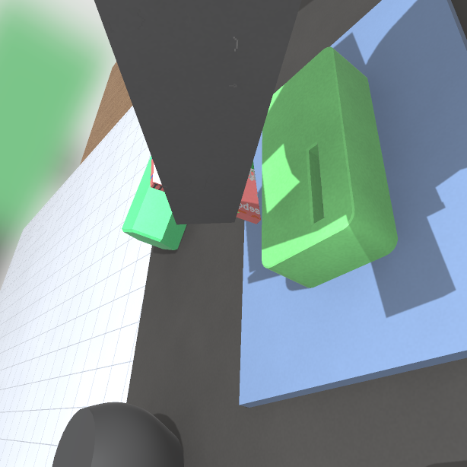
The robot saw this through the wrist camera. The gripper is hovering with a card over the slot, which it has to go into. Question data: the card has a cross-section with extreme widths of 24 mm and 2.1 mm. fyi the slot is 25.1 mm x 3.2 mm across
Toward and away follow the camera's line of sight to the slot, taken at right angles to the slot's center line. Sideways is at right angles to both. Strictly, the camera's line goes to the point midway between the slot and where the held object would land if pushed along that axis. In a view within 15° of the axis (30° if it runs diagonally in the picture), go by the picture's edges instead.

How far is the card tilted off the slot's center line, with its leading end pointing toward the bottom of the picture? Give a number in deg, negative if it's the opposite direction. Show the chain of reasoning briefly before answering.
Leading end at (255, 189)
10 mm back along its center line: (225, 178)
If it were straight, that would be at (228, 174)
The difference has a component of 4.8 px toward the bottom of the picture
At about 3.63 px/mm, that's 4.8 / 3.63 = 1.3 mm
Its tail end leans asin(1.3 / 10) = 7° that way, so its leading end points toward the top of the picture
So: -7
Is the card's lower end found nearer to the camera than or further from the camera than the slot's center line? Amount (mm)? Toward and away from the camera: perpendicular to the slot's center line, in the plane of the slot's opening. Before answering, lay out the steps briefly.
Leading end at (255, 189), slot at (314, 181)
Gap along the axis ≈ 5.3 mm
Pushed straight in, it lands at (268, 197)
Its miss has a component of 30.2 px further from the camera
Scale that way ≈ 2.03 px/mm
Offset = 30.2 / 2.03 = 14.9 mm
So: further, 14.9 mm
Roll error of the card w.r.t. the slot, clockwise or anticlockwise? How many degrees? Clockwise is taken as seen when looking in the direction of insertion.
anticlockwise, 5°
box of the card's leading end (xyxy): [249, 157, 261, 224]
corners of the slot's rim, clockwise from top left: (307, 149), (316, 143), (322, 217), (312, 222)
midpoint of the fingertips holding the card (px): (203, 183)
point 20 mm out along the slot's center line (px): (257, 144)
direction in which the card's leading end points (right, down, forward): [0.86, 0.27, 0.43]
